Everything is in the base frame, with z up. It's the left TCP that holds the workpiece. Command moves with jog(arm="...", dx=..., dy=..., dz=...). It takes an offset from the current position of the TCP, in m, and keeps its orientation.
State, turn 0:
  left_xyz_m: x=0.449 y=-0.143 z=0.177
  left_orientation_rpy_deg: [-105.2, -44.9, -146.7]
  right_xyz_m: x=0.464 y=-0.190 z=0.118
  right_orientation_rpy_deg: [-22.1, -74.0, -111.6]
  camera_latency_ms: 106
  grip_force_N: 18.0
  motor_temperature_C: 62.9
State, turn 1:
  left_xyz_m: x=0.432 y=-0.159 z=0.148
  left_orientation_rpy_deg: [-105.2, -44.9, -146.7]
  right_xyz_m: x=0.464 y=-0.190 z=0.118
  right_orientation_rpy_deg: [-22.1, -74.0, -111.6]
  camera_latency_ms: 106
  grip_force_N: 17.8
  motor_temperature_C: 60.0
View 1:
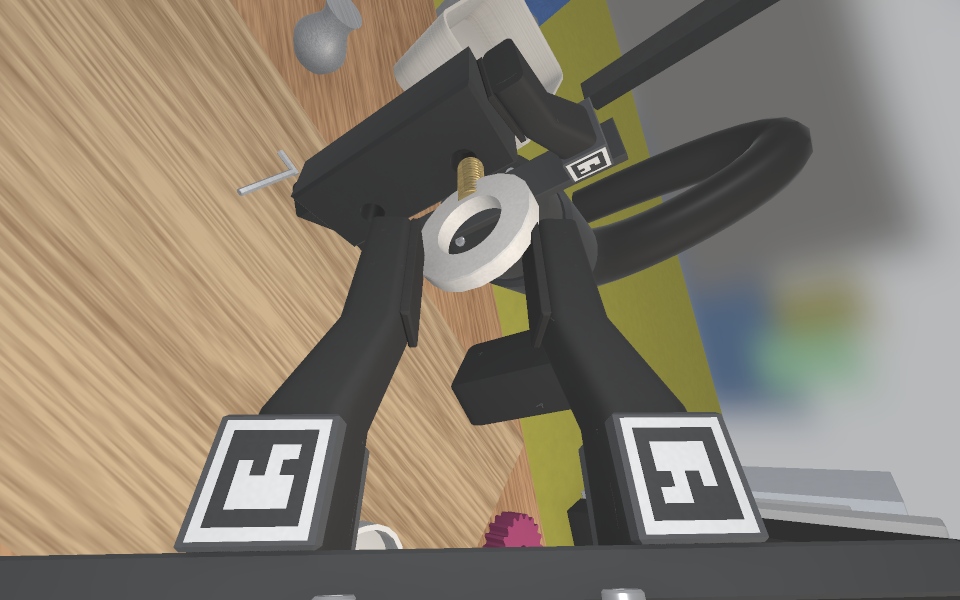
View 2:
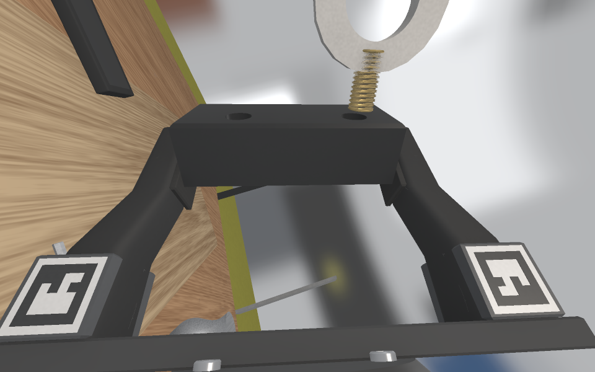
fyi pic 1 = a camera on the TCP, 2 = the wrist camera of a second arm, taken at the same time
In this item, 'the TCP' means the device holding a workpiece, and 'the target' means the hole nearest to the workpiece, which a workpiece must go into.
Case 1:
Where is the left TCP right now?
x=0.432 y=-0.159 z=0.148
